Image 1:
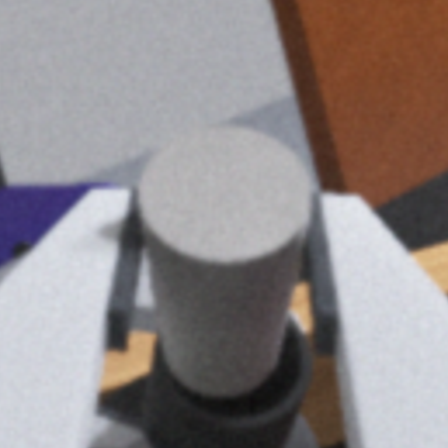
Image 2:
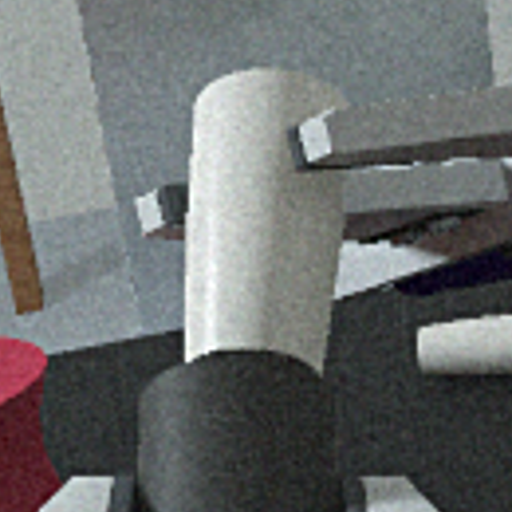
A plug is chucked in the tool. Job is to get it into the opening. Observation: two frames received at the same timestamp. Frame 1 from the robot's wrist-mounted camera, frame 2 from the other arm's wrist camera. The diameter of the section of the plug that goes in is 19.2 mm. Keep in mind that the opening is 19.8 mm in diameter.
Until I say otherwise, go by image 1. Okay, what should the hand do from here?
Tilt the plug's rear end 6° right, pivoting on its tip. Shift the plug 2.1 mm right and 0.6 mm farther from the camera. Then push it straight in.
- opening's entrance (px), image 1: [233, 355]
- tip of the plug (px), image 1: [221, 346]
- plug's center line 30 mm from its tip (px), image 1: [224, 221]
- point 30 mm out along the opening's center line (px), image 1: [266, 236]
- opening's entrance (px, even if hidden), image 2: [238, 401]
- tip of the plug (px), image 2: [252, 376]
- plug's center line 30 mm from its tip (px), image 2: [270, 158]
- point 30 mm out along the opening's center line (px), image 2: [238, 192]
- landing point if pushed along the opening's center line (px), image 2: [252, 395]
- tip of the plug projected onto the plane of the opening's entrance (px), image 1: [219, 355]
